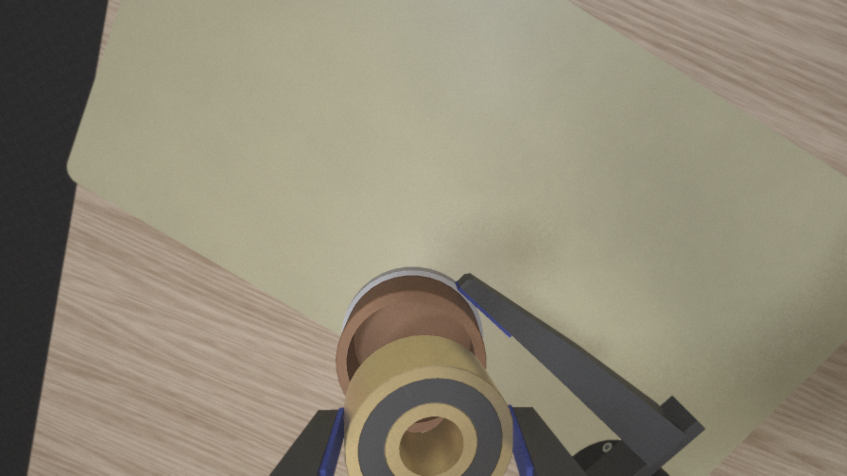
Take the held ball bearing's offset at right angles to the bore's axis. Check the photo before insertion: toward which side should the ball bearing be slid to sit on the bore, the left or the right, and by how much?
The left, 3.1 mm

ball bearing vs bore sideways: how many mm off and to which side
3.1 mm, right

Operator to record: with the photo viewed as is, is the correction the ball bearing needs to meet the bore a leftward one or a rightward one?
Leftward

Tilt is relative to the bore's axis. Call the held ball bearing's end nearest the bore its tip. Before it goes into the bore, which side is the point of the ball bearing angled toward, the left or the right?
It's angled toward the left.
